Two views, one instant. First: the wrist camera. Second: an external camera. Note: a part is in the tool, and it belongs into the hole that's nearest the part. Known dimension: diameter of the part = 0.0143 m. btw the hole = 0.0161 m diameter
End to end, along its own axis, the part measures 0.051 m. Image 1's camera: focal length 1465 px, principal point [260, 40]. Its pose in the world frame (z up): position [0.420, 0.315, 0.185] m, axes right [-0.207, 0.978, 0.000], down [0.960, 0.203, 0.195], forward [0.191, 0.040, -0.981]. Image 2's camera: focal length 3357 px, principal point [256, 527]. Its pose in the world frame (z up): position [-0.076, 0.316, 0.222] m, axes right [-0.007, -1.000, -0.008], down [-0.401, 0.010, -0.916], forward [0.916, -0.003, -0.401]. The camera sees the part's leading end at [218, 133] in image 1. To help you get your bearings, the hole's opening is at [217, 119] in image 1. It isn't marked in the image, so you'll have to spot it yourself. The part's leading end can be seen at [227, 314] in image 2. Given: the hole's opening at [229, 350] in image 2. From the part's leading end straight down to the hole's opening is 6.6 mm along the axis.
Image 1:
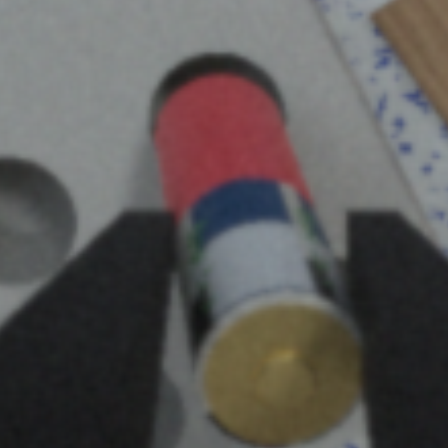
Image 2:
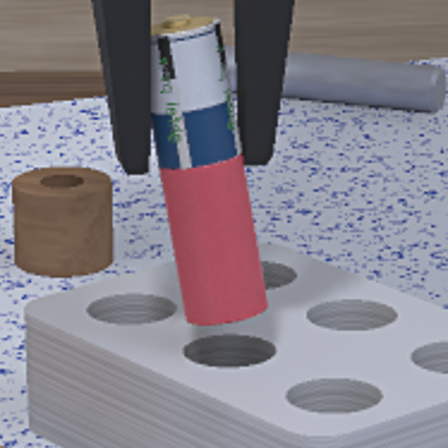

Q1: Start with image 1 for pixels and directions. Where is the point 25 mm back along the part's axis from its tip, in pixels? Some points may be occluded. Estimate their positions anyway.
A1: [245, 234]
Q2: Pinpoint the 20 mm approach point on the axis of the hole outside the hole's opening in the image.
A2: [211, 167]
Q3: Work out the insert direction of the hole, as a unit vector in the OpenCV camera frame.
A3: [0.00, -0.20, 0.98]
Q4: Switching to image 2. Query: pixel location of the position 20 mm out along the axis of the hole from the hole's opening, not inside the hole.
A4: [228, 239]
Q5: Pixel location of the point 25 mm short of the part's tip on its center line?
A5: [202, 172]
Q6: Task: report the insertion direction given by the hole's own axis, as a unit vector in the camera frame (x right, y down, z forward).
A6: [0.01, 0.92, 0.40]
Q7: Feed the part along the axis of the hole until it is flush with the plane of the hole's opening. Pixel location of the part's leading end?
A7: [227, 351]
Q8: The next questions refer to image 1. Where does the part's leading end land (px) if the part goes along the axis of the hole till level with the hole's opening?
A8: [220, 119]
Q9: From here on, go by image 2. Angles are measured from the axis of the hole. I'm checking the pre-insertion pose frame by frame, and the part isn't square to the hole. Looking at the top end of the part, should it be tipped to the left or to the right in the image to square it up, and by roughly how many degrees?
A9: To the right, about 9°
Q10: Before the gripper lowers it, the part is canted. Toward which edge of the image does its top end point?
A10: Left
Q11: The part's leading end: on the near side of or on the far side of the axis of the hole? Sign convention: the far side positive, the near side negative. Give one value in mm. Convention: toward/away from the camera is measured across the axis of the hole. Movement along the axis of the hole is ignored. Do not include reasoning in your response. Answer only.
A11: -0.1
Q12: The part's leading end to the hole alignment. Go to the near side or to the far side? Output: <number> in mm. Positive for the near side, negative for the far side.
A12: -0.1
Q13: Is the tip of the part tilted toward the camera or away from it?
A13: toward
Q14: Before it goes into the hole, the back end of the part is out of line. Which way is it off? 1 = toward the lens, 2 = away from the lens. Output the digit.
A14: 2
